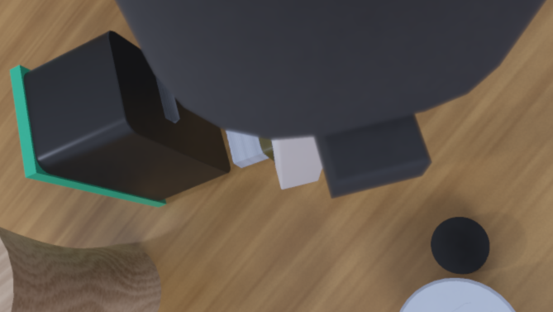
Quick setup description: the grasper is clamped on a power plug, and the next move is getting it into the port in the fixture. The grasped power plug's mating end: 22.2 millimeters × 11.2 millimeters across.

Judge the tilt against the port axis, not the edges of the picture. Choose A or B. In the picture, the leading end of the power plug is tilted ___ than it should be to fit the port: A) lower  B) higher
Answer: B

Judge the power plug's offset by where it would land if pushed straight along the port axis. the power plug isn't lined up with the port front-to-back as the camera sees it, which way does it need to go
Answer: back, away from the camera

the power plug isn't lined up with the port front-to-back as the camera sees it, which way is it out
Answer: forward, toward the camera

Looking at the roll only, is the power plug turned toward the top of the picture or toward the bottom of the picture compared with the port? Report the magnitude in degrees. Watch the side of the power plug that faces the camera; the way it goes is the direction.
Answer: 2° up

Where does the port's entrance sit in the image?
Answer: [167, 97]

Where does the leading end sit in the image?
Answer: [233, 139]

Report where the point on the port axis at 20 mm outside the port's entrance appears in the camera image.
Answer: [211, 76]

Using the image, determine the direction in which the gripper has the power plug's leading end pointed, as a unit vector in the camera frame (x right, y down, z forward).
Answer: [-0.93, 0.32, 0.19]

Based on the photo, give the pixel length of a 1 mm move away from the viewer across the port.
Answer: 1.0

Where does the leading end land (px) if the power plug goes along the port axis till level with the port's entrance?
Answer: [182, 161]

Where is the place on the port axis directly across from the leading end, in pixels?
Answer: [215, 75]
